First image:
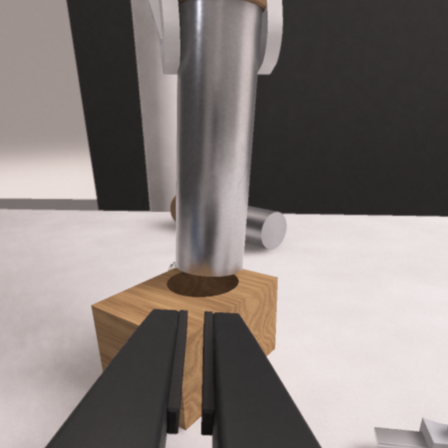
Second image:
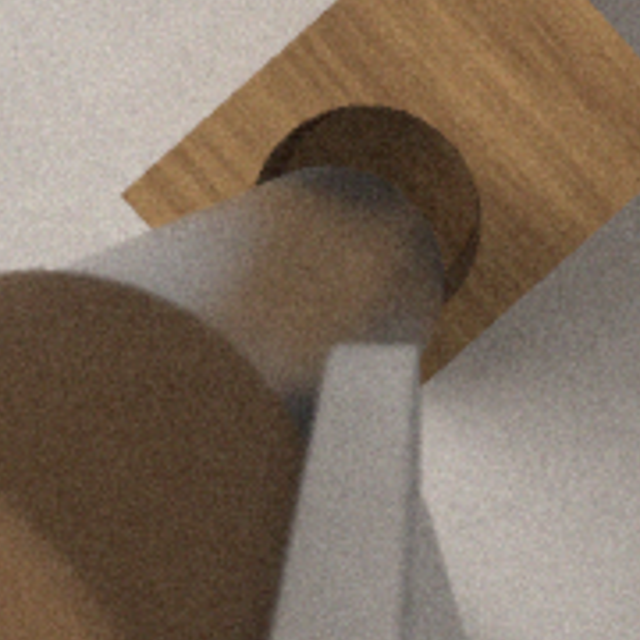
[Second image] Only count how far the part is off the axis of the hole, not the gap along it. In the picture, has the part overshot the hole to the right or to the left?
It has overshot to the left.

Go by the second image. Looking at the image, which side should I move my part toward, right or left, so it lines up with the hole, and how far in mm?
Right, 4 mm

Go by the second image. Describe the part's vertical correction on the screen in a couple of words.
Move it up

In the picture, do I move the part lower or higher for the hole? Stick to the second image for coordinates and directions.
Move it higher in the picture.

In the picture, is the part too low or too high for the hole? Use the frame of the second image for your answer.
It's too low in the picture.

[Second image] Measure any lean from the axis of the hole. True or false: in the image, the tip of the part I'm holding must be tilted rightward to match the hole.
False
